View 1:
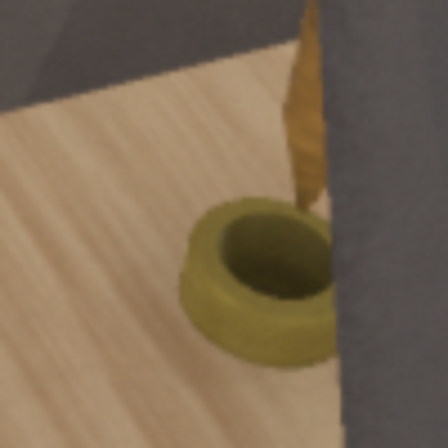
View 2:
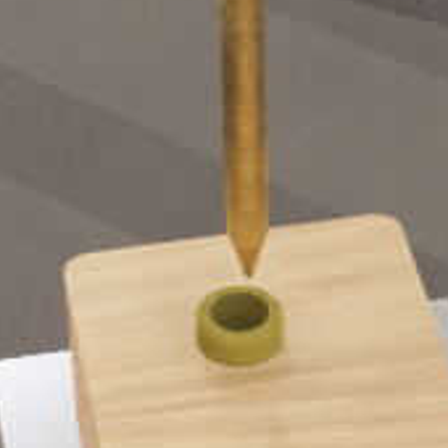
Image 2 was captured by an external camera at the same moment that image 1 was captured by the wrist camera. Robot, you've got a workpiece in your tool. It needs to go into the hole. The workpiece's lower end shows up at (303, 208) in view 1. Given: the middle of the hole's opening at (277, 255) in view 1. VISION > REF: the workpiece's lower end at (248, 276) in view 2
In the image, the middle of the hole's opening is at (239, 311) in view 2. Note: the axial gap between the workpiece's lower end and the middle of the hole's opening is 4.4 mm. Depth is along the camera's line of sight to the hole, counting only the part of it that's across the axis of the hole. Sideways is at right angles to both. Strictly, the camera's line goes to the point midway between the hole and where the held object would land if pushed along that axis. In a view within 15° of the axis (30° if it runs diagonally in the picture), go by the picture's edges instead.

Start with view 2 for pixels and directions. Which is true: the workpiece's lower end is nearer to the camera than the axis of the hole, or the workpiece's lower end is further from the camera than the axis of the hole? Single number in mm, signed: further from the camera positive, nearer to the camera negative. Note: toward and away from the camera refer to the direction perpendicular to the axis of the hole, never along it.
0
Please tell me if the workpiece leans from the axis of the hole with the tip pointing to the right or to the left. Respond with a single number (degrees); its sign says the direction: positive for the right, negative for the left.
0
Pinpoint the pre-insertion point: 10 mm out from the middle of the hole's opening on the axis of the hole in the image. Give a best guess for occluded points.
(237, 233)
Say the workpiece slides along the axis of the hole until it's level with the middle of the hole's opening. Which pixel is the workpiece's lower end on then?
(249, 310)
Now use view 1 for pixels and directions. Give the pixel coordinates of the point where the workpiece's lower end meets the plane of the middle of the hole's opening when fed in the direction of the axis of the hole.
(287, 270)
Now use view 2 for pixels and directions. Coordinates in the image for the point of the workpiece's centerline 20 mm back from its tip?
(244, 112)
